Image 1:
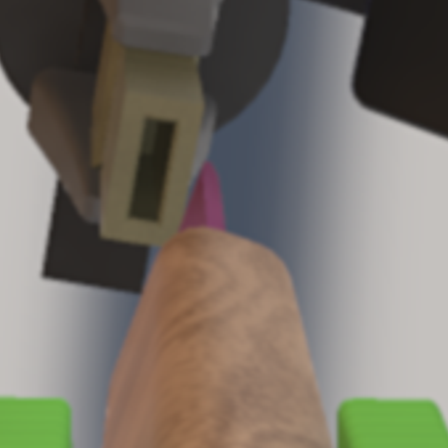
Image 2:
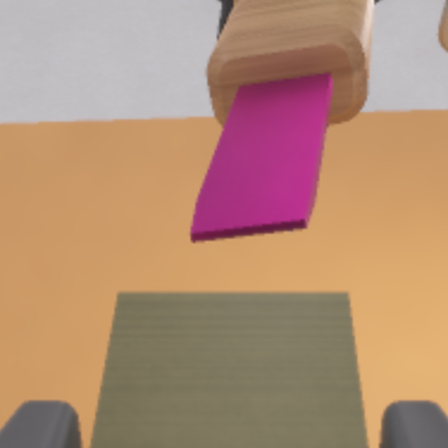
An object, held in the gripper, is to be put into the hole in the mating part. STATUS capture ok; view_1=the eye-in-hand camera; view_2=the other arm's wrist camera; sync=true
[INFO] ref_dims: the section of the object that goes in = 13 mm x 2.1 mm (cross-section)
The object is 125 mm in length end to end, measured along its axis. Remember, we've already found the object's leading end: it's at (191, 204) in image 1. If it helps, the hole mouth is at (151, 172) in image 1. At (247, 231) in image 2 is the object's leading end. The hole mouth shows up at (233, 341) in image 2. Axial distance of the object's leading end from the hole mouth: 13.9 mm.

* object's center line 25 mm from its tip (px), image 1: (194, 260)
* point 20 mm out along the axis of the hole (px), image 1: (156, 225)
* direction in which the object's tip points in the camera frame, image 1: [0.14, -0.15, 0.98]
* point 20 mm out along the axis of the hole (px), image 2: (236, 244)
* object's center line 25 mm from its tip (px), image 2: (269, 148)
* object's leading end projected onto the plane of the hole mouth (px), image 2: (247, 299)
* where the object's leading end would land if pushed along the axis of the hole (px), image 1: (186, 168)

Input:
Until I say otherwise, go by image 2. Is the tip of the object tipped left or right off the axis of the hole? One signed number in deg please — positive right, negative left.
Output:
-6

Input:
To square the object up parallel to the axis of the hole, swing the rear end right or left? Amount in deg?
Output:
6° left

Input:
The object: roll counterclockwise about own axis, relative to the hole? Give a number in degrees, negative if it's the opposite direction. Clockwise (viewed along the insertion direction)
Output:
-10

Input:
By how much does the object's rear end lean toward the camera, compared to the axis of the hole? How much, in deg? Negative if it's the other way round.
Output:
-3

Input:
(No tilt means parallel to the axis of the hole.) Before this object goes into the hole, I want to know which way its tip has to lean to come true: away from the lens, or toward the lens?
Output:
Away from the lens

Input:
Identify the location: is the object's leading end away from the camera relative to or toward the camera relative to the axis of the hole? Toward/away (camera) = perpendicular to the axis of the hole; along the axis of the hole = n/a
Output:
toward

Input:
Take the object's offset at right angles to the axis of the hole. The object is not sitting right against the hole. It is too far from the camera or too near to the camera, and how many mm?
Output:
Too near to the camera, by 5 mm.

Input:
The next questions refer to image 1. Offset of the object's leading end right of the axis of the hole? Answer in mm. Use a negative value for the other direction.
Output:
5
